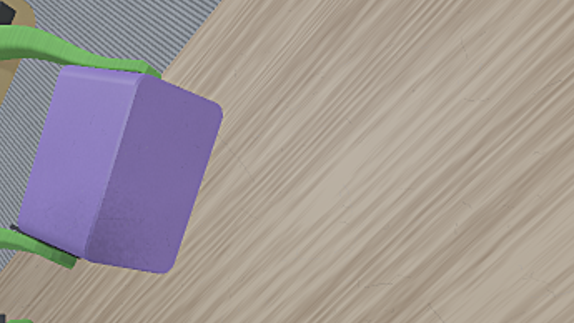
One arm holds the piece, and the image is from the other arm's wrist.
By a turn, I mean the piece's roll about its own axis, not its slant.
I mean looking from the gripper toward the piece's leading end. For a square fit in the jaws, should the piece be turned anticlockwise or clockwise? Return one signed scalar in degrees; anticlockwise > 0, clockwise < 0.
11
